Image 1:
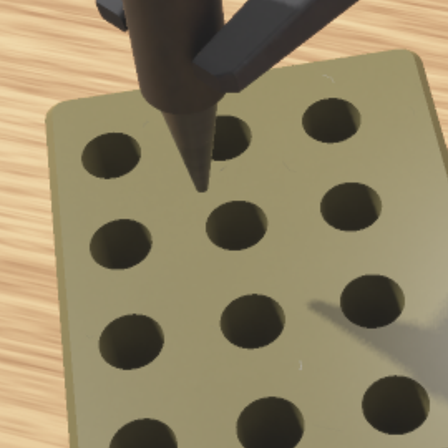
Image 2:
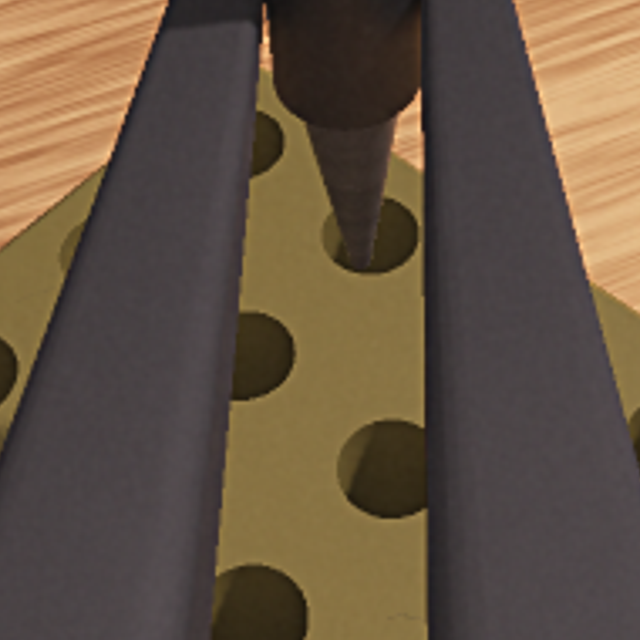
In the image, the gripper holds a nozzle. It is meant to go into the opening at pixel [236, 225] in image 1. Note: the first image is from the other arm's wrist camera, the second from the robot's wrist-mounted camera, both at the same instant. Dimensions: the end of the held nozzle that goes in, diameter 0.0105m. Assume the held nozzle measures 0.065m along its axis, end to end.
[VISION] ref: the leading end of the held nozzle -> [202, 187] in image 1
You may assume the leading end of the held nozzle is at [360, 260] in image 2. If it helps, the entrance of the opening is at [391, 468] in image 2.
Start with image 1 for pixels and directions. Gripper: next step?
Shift the nozzle 5 mm right and 8 mm away from the camera. Then push it straight in.
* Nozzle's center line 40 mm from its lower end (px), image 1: [175, 20]
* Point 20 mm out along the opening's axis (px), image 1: [225, 155]
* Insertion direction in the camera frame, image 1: [0.04, 0.58, 0.82]
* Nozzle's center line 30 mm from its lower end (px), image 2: [346, 51]
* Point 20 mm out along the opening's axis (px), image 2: [391, 349]
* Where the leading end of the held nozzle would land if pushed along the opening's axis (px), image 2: [362, 394]
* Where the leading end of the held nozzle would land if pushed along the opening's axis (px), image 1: [216, 264]
